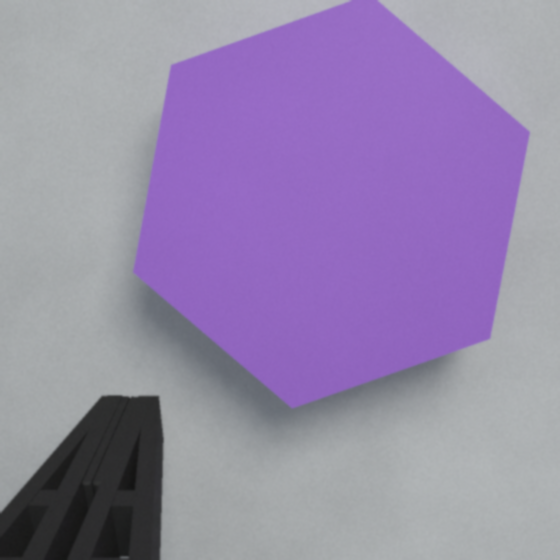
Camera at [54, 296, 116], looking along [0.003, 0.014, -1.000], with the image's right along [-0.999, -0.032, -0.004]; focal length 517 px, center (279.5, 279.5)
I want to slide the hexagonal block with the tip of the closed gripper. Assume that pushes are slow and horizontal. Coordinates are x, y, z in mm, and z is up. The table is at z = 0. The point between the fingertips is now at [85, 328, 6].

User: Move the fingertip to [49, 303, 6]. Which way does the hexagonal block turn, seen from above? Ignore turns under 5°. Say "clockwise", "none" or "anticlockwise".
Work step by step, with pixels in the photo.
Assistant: The push goes from [133, 417] to [304, 305].
In the photo, it goes mostly right.
The center of mass is at [327, 206].
The push's line passes below the center of mass.
Pushing right, below the center of mass, turns it counterclockwise.
Answer: anticlockwise
